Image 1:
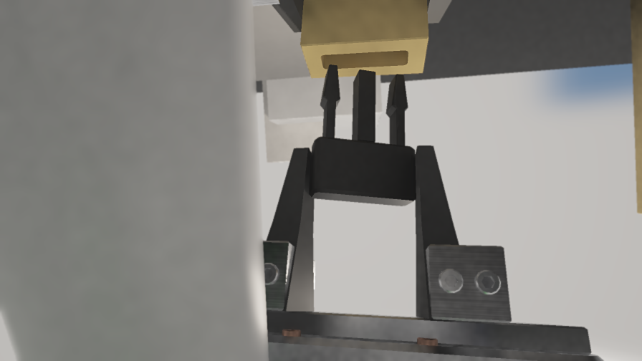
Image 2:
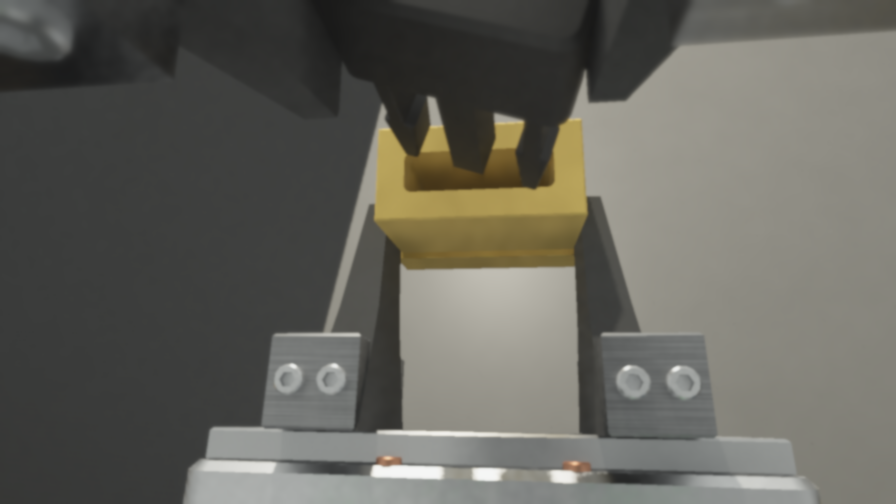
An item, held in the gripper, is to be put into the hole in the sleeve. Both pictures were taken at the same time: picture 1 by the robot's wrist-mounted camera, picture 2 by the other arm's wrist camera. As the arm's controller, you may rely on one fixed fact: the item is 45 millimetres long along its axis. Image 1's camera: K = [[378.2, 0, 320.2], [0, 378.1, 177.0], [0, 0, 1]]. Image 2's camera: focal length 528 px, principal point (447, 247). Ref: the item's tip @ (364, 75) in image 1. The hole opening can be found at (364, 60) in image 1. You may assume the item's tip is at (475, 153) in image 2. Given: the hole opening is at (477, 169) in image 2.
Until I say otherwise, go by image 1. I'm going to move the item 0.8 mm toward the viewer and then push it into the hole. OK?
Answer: Not yet. Turn the item 19 degrees anticlockwise, as seen from its rear end. Then make that move, and push it straight in.
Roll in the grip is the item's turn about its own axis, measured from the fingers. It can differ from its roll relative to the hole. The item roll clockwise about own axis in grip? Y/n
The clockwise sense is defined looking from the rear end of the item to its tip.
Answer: Yes
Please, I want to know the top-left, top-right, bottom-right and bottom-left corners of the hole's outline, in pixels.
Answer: (319, 55), (408, 50), (407, 65), (323, 69)
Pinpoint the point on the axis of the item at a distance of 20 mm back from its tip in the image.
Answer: (363, 128)
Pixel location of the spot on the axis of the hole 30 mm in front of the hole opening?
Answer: (362, 138)
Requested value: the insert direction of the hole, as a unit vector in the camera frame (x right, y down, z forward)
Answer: [0.05, -0.95, 0.31]
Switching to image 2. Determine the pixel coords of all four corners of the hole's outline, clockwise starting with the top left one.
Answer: (404, 152), (553, 146), (555, 186), (403, 192)
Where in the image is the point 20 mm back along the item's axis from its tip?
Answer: (465, 97)
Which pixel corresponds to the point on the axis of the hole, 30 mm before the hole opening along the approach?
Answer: (463, 89)
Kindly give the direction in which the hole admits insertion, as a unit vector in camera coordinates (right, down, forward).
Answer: [0.13, 0.24, 0.96]
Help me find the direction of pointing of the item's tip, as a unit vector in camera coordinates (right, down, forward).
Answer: [0.12, 0.27, 0.96]
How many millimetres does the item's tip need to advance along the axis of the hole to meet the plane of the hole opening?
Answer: 5.8 mm
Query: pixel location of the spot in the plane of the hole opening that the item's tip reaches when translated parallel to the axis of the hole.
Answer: (477, 165)
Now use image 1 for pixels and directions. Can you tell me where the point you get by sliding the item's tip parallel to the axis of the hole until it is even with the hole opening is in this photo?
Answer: (364, 61)
